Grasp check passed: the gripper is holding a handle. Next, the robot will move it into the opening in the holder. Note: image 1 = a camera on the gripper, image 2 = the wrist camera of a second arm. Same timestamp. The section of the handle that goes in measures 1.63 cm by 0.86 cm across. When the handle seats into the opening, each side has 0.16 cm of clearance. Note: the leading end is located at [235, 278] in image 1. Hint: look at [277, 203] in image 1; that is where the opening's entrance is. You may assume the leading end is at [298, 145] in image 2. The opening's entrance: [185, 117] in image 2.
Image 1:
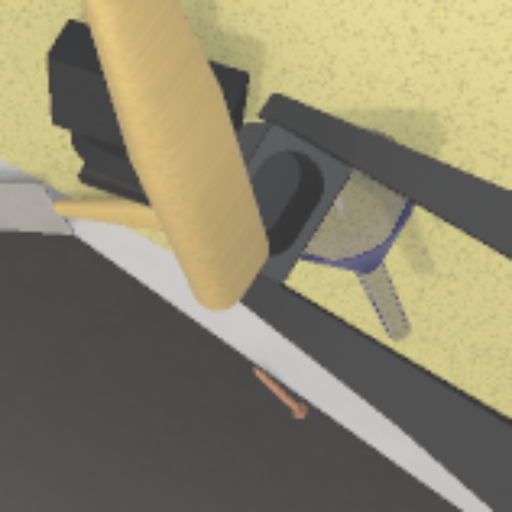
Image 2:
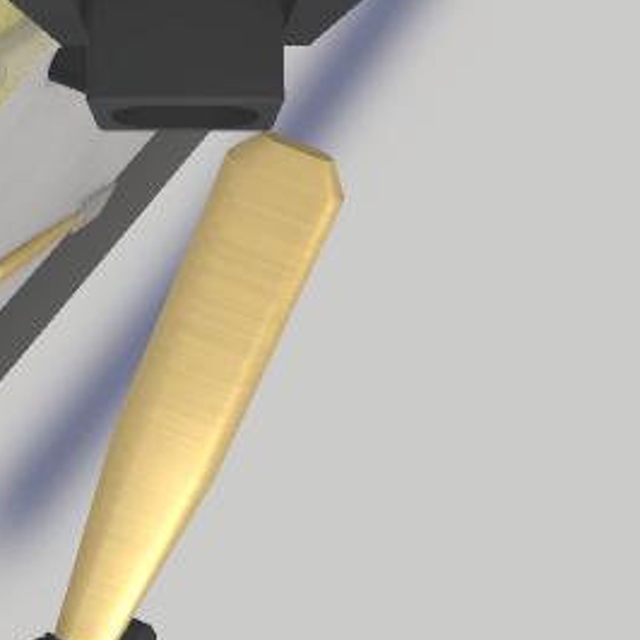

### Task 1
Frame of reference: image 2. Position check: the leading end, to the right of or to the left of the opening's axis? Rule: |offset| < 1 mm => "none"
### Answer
right

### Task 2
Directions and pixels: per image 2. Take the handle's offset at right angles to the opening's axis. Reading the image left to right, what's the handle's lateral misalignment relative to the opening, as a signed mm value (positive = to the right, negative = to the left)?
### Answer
+14 mm

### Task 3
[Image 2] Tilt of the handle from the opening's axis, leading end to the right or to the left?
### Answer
right

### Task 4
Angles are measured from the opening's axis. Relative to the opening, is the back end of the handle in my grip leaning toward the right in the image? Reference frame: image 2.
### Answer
No

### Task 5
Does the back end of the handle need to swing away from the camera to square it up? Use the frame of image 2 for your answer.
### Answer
No

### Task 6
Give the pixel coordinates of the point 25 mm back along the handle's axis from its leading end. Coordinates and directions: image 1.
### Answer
[208, 209]

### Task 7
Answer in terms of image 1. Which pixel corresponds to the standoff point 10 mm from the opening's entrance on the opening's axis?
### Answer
[283, 208]

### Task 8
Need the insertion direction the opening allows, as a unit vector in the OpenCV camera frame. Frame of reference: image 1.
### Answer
[0.09, -0.02, 1.00]

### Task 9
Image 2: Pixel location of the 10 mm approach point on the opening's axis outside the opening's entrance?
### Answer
[185, 194]

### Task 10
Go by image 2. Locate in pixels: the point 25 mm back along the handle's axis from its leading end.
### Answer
[226, 311]

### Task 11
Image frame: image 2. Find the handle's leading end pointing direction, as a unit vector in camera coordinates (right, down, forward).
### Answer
[0.35, -0.89, -0.29]

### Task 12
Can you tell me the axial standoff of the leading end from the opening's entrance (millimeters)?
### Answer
4

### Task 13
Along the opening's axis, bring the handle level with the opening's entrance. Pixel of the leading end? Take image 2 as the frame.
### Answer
[297, 117]

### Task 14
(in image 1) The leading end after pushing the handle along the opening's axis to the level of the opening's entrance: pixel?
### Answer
[233, 275]
